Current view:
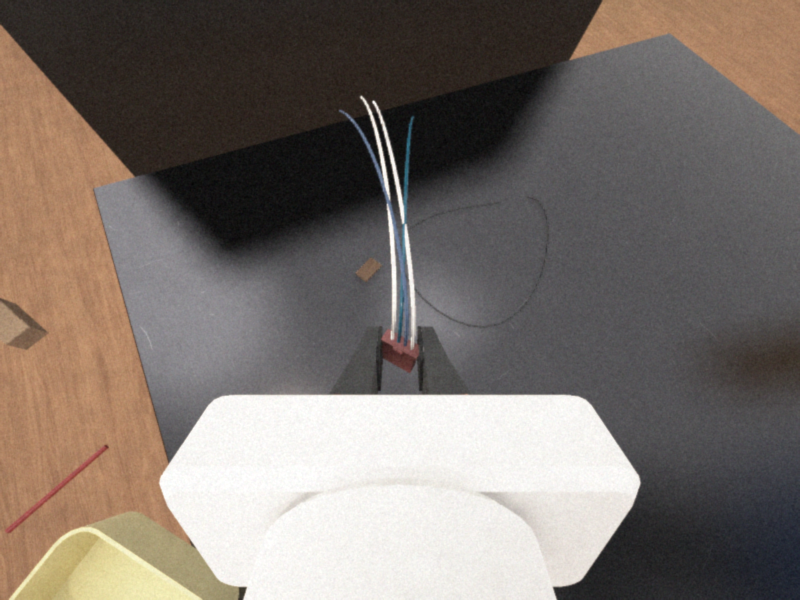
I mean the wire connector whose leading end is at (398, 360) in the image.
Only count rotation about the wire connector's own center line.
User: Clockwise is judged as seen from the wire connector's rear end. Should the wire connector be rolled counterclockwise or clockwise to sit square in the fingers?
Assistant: Counterclockwise
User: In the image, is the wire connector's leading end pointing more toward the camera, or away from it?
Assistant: Away
